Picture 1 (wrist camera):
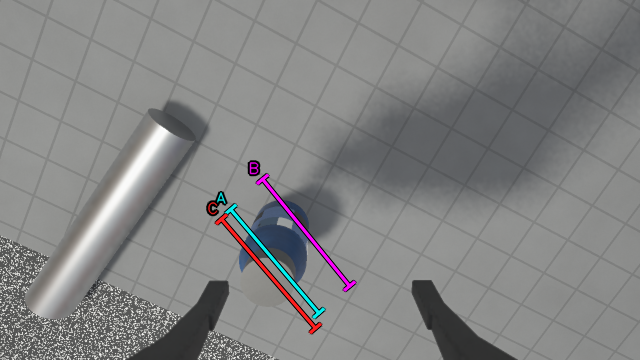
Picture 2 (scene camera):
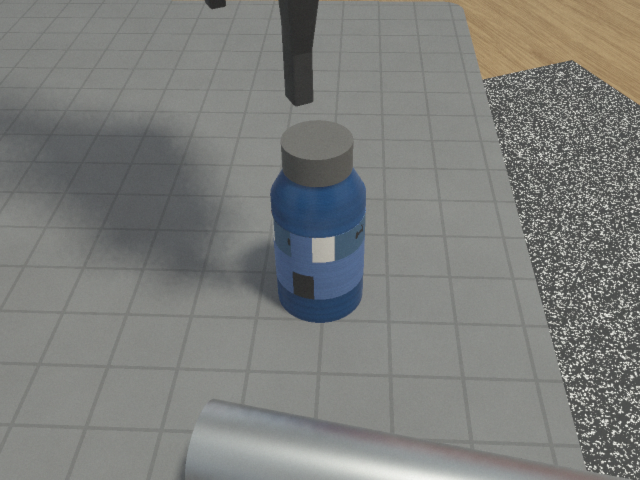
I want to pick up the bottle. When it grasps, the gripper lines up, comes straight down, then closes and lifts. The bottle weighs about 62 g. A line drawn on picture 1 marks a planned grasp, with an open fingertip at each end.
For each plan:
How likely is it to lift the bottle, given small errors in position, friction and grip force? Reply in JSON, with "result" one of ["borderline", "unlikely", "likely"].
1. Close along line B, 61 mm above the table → {"result": "unlikely"}
